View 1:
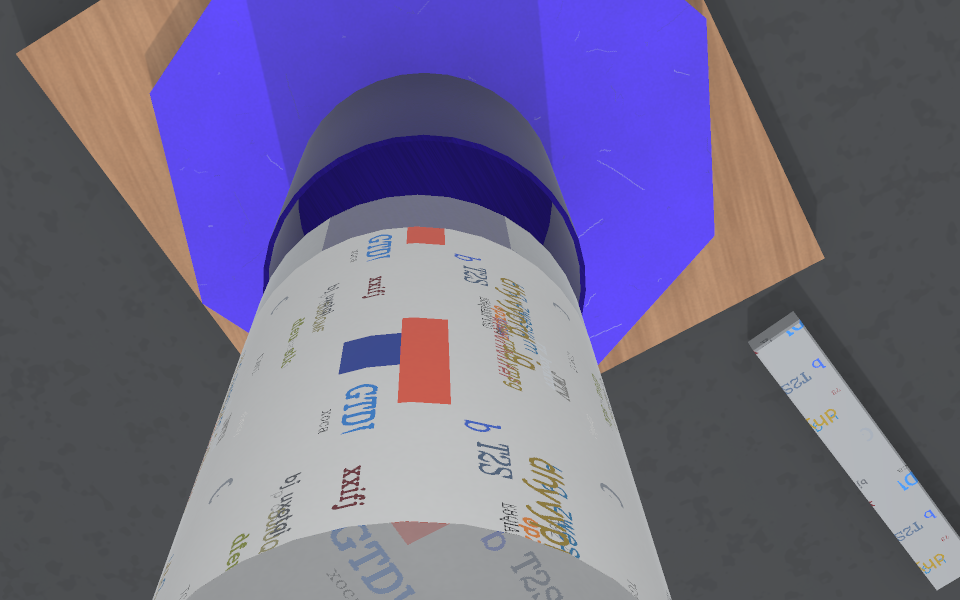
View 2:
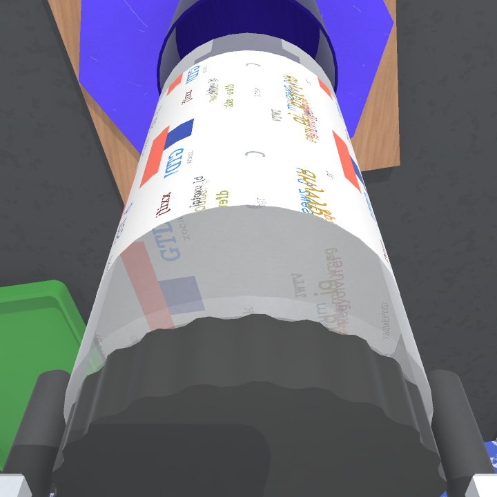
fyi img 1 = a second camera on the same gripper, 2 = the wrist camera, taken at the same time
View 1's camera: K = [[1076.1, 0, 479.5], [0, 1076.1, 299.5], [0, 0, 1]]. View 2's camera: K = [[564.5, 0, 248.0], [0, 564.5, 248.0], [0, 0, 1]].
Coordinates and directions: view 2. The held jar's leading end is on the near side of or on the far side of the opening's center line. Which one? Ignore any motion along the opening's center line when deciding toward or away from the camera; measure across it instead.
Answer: far side

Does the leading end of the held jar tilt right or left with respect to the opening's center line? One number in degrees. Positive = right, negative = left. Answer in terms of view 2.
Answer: 0

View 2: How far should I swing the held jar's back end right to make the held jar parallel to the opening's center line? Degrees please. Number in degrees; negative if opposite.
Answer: 0

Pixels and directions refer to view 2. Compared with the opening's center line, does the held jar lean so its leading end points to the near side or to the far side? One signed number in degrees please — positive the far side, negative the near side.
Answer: 0
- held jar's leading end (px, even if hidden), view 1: (420, 347)
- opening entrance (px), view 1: (425, 292)
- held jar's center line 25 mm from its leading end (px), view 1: (419, 410)
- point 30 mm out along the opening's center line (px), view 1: (425, 351)
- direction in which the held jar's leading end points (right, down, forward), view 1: [-0.04, -0.40, 0.92]
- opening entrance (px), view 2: (247, 84)
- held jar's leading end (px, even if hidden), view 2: (247, 123)
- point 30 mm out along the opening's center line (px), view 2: (247, 115)
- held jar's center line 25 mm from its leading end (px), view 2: (247, 156)
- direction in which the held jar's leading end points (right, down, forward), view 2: [0.00, -0.60, 0.80]
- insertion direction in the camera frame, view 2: [0.00, -0.60, 0.80]
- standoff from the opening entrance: 32 mm
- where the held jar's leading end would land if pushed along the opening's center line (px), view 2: (247, 89)
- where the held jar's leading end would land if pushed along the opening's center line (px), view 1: (421, 284)

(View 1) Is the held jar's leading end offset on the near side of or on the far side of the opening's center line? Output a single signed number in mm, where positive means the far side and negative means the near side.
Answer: -2
